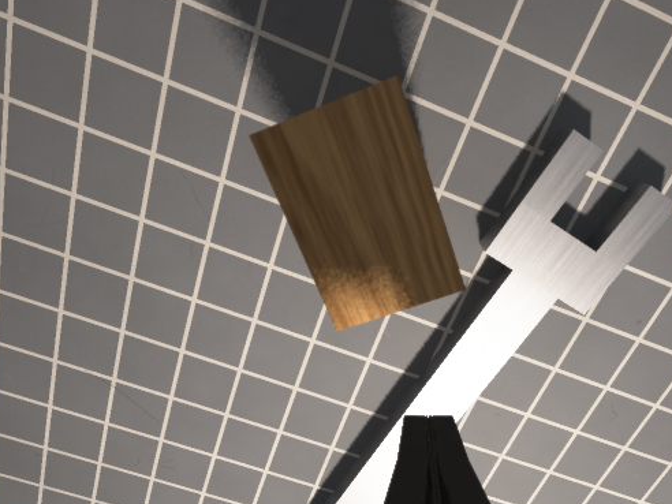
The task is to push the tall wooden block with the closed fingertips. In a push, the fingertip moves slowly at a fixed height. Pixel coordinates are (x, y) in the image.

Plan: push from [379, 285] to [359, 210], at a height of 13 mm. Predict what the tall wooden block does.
It slides, and turns clockwise by about 15° (seen from above).
